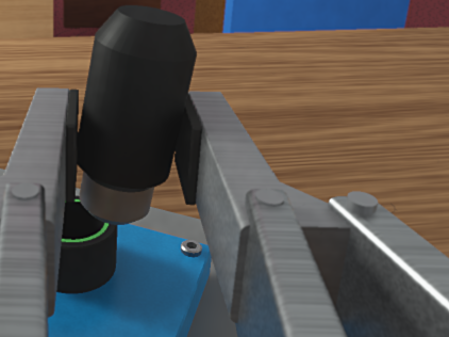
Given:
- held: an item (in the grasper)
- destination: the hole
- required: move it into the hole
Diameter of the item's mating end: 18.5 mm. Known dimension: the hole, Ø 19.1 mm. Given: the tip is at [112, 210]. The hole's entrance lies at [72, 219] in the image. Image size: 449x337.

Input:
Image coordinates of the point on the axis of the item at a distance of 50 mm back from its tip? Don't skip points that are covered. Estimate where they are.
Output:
[149, 26]
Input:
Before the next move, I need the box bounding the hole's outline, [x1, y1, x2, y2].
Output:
[39, 201, 105, 239]
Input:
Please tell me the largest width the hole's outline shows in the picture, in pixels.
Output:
65 px
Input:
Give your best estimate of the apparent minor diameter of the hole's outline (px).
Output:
38 px
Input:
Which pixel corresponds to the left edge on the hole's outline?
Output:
[39, 218]
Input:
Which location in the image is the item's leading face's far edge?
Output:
[112, 196]
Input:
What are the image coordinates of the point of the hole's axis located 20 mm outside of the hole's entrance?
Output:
[73, 158]
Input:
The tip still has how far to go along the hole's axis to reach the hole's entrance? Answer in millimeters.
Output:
12.7 mm
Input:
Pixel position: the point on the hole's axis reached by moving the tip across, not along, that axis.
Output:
[72, 181]
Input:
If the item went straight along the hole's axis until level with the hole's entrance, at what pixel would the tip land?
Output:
[111, 251]
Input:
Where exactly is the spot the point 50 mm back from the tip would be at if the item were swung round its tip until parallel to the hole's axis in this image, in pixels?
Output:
[119, 24]
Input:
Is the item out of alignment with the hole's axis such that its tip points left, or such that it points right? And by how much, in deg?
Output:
Left, 8 degrees
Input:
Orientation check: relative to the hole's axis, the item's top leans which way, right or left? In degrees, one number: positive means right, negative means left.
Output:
8
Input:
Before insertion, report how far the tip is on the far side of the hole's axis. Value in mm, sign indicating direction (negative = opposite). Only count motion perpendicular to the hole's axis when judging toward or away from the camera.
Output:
-13.9
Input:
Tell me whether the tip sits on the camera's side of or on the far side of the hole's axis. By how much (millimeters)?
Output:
Camera's side, 13.9 mm
